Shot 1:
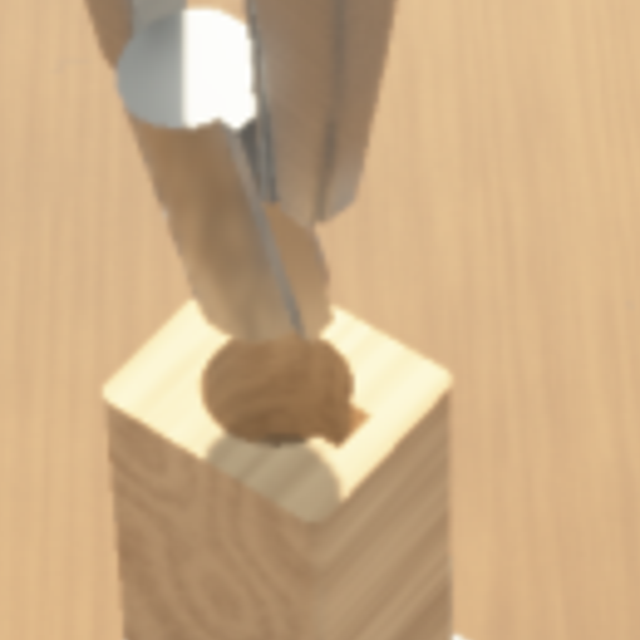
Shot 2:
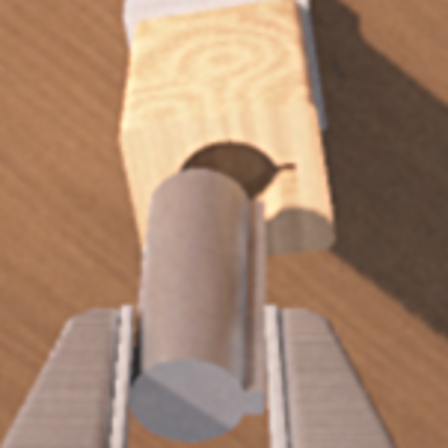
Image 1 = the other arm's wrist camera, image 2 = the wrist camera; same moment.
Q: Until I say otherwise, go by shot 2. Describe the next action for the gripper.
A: Tilt the gripped part's tail end 11.7 deg nearer to the camera, pivoting on its tip. Turn it 9.7 deg anticlockwise, as seen from its tail end. Move the gripped part 3 mm to the right and 2 mm further from the camera. Then slide it straight in.
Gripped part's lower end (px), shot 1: (261,283)
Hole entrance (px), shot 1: (277,385)
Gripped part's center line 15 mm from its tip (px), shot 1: (221,169)
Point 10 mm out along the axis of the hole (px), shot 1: (273,299)
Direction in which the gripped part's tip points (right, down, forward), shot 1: [0.22, 0.70, 0.68]
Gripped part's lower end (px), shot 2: (199,208)
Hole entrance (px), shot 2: (229,189)
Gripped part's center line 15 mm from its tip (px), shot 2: (193,306)
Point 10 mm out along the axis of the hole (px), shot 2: (229,232)
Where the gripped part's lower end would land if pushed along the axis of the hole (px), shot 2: (199,175)
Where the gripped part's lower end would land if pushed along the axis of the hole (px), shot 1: (265,350)

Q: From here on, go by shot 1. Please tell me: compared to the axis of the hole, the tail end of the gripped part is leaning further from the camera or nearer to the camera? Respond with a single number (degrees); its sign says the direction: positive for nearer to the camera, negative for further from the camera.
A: +6.3

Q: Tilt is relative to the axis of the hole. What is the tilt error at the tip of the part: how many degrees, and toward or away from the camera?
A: 6.3° away from the camera
